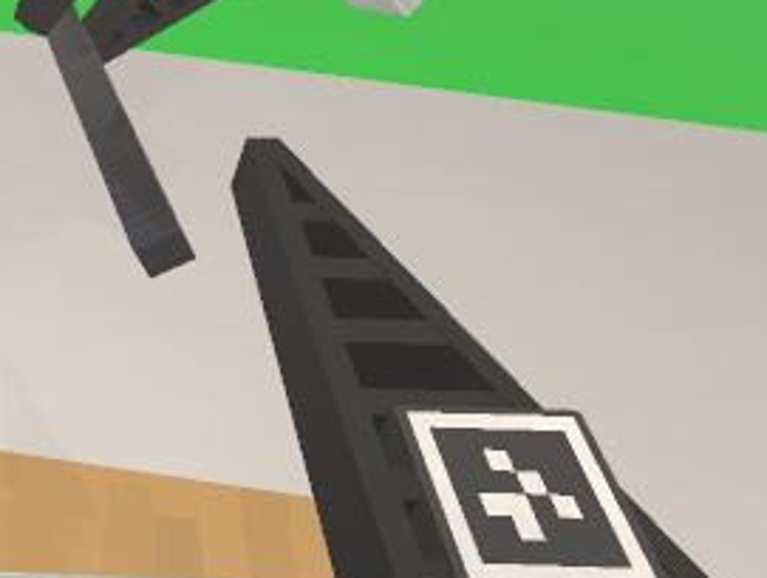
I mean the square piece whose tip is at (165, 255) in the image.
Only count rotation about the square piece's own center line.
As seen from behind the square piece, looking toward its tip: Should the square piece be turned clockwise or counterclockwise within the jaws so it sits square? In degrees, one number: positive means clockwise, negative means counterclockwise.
16
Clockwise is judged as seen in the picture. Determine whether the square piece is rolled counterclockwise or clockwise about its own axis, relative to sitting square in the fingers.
Clockwise
